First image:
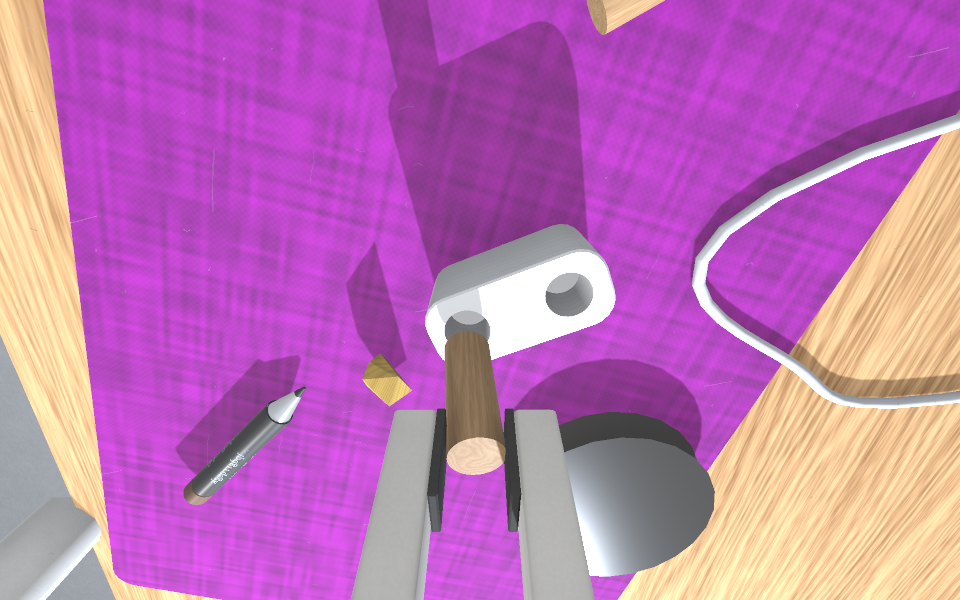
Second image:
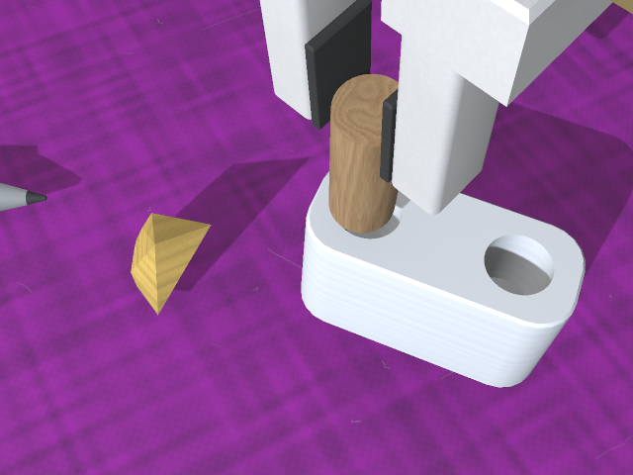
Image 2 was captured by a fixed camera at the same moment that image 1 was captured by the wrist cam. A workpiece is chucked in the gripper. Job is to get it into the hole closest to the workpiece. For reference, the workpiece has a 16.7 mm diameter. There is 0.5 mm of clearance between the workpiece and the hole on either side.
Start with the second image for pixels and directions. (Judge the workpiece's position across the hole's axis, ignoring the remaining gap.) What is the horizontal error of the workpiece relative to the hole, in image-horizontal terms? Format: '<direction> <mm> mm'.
left 2.0 mm
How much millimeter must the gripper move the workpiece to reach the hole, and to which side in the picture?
2.0 mm to the right
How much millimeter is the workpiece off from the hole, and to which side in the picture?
2.0 mm to the left
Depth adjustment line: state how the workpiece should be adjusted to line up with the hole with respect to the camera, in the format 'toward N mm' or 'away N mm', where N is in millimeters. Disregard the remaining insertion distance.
away 2.9 mm
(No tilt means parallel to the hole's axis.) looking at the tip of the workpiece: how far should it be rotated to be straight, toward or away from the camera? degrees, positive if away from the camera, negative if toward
-11°
